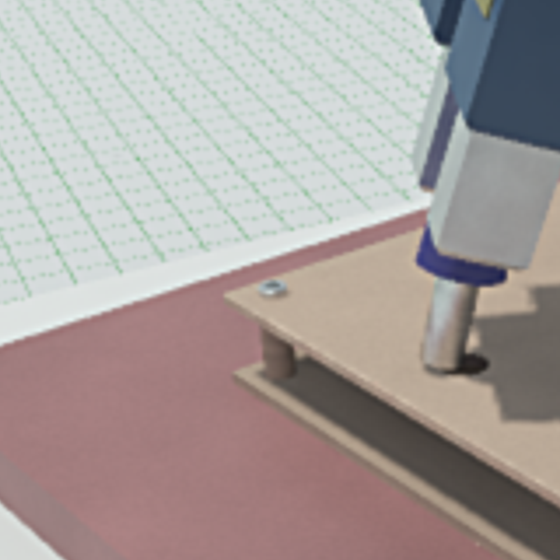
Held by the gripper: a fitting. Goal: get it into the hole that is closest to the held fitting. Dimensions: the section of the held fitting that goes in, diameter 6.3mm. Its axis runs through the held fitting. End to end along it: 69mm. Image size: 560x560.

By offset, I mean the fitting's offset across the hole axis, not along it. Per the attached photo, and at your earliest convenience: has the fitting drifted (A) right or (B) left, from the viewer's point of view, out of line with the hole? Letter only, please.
B
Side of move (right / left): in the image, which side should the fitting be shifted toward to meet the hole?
Right
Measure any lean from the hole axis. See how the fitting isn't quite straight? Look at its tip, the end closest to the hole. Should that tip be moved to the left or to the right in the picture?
Right
